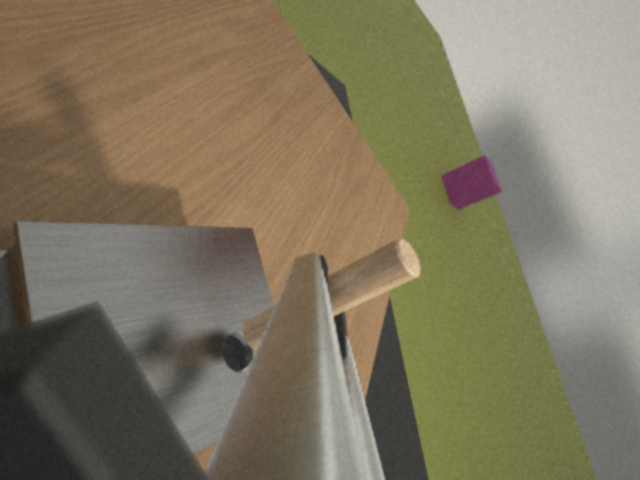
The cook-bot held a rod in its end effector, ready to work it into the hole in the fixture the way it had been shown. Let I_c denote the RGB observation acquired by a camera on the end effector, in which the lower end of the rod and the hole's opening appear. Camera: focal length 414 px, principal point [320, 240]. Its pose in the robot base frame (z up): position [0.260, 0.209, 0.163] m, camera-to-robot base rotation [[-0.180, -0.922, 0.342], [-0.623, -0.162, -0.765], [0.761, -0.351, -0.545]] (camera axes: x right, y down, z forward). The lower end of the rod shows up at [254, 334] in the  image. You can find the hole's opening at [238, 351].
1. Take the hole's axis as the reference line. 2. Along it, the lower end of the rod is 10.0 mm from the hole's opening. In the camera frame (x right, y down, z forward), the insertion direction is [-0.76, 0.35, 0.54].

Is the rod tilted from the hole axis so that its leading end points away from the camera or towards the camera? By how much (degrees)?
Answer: 2° towards
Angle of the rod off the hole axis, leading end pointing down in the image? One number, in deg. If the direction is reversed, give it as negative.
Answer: 6
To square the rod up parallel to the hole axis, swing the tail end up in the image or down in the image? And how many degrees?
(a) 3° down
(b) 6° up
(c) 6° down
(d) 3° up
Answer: c
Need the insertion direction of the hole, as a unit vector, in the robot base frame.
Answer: [0.00, 0.00, -1.00]
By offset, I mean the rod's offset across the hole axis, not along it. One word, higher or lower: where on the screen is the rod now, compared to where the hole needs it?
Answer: higher
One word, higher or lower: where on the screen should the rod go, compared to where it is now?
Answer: lower
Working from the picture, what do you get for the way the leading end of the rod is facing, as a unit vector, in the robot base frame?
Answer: [-0.11, 0.01, -0.99]
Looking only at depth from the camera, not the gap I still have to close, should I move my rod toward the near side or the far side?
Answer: Toward the near side.
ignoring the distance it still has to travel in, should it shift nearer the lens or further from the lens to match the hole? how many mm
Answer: nearer the lens, 1 mm
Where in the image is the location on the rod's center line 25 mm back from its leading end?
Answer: [302, 310]
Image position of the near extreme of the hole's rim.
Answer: [224, 356]
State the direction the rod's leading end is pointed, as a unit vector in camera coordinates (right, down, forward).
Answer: [-0.74, 0.45, 0.50]
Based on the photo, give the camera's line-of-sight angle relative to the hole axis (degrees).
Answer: 41
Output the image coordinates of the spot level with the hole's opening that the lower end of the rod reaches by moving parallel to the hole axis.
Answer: [236, 340]
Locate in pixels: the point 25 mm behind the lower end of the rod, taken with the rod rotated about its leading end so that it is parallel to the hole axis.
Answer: [303, 317]
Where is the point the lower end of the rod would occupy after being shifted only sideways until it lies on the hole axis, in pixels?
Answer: [255, 346]
